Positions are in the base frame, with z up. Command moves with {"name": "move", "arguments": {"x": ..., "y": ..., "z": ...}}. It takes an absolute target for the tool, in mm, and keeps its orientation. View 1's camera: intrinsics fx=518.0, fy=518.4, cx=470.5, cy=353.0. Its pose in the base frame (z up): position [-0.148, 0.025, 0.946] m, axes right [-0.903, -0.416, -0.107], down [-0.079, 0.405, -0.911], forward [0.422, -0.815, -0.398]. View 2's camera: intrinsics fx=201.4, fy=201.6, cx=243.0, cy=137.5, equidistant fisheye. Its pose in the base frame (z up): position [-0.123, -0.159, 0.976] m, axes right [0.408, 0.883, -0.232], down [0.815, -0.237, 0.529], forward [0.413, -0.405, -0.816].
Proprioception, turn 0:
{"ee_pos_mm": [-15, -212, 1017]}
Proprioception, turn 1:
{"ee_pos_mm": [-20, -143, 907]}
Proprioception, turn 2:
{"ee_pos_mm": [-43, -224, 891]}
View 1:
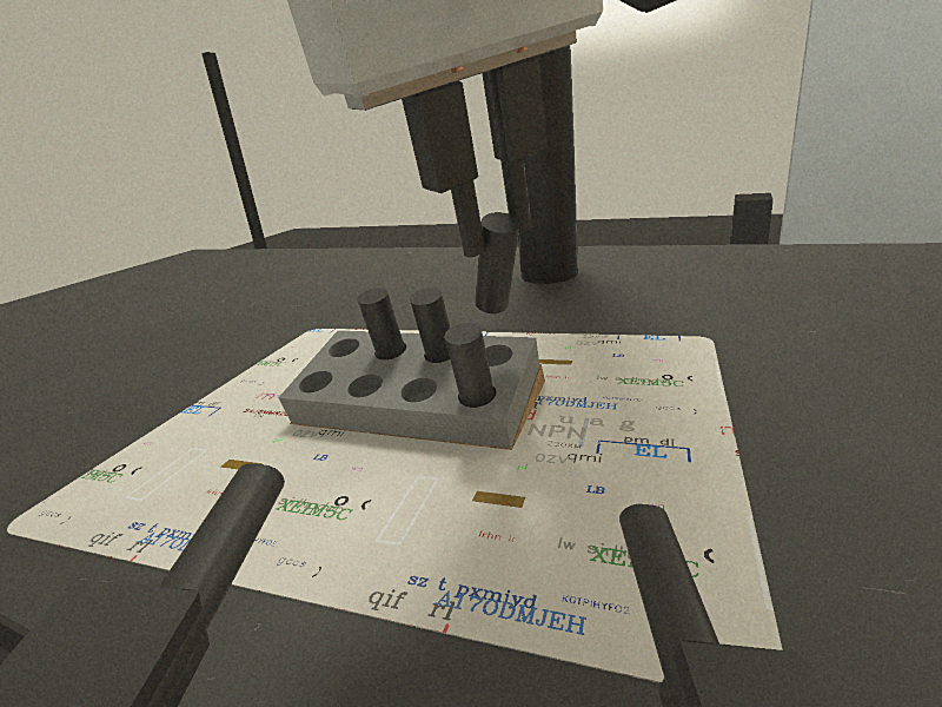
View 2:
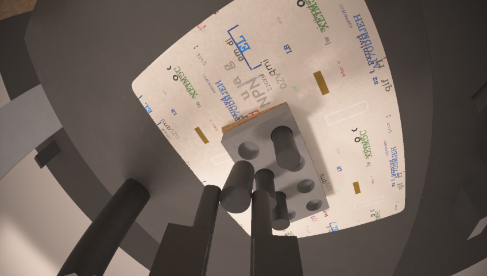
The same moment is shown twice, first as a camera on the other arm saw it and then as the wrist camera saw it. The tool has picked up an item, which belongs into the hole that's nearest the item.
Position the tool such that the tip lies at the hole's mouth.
{"name": "move", "arguments": {"x": -40, "y": -229, "z": 856}}

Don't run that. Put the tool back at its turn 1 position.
{"name": "move", "arguments": {"x": -20, "y": -143, "z": 907}}
